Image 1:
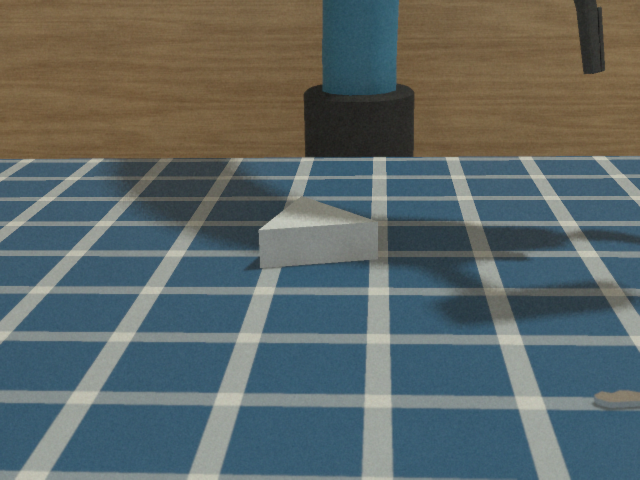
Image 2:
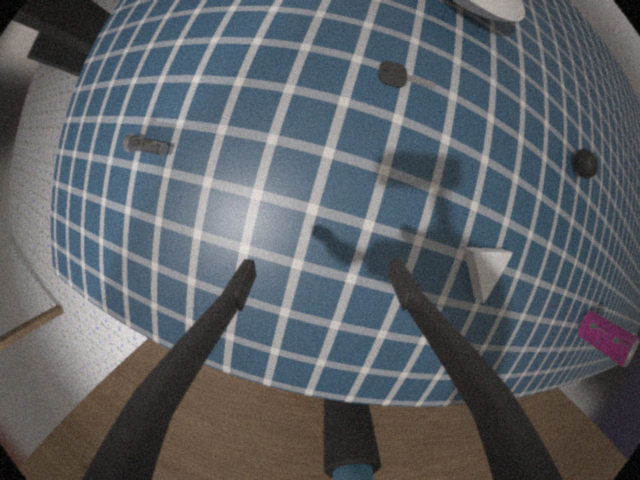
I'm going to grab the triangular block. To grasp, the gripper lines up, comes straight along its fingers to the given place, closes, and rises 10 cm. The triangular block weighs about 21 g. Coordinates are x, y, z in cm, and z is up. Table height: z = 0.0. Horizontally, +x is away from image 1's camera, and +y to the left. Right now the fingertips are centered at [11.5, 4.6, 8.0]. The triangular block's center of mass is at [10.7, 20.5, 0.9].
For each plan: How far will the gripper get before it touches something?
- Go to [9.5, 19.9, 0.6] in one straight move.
About 14.1 cm
